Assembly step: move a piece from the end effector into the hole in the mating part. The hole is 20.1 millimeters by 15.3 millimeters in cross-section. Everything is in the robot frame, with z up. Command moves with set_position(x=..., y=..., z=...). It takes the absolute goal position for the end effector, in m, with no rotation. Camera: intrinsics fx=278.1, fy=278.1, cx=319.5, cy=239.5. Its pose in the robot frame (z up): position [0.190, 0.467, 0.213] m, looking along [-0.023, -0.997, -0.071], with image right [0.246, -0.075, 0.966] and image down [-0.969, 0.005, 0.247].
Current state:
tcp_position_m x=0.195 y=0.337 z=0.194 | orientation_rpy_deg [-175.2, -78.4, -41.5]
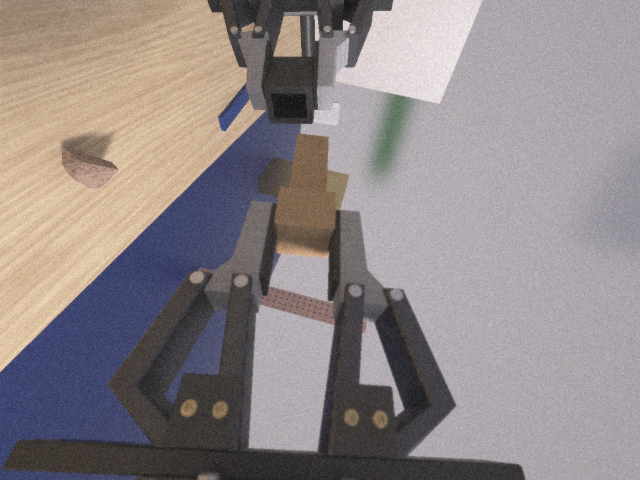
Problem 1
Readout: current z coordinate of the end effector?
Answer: 0.194
